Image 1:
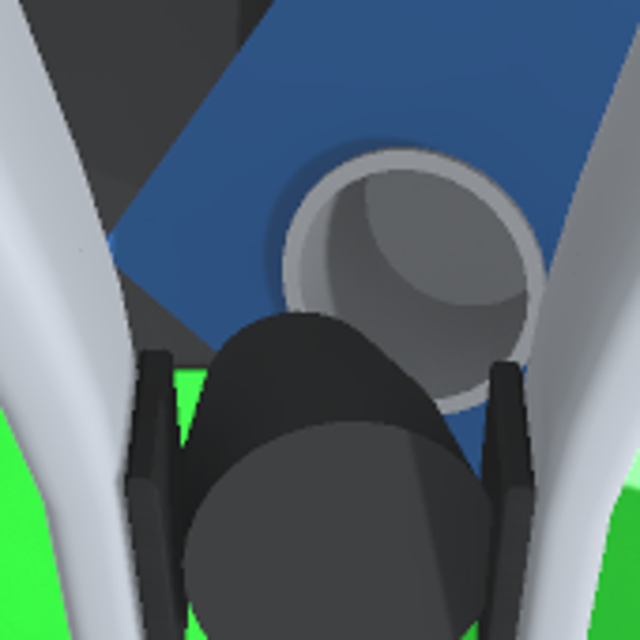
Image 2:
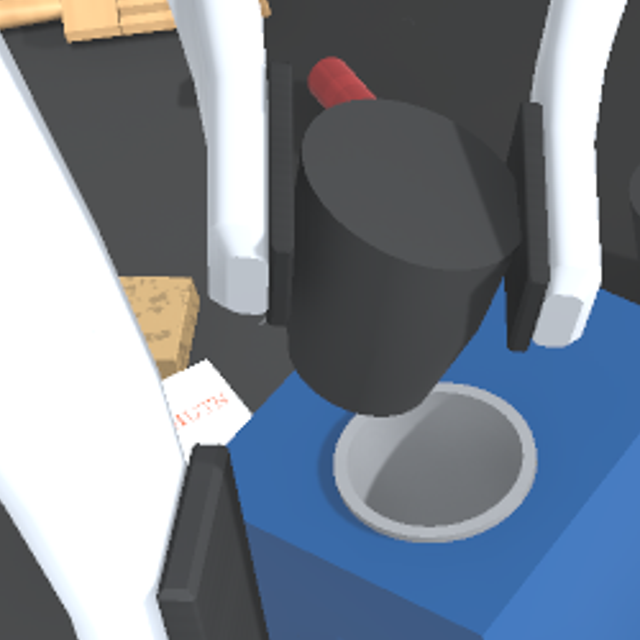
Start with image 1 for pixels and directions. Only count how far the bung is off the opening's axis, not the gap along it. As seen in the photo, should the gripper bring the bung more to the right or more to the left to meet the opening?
It should bring it more to the right.
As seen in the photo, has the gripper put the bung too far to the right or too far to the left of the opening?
It has put it too far to the left.
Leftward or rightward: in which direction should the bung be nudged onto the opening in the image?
Rightward
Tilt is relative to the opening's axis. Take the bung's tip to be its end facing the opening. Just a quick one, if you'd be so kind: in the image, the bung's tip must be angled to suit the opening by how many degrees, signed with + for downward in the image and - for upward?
+3°
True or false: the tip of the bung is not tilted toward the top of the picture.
False
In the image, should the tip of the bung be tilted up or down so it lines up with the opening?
down
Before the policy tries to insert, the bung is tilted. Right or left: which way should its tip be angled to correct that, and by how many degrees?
Right, 23 degrees
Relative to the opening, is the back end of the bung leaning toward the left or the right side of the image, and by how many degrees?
Toward the right side, 23 degrees
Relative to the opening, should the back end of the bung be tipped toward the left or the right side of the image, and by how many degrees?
Toward the left side, 23 degrees
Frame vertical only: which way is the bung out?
Toward the bottom
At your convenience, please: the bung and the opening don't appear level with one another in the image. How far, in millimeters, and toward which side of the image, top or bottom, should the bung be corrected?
Toward the top, 2.8 mm
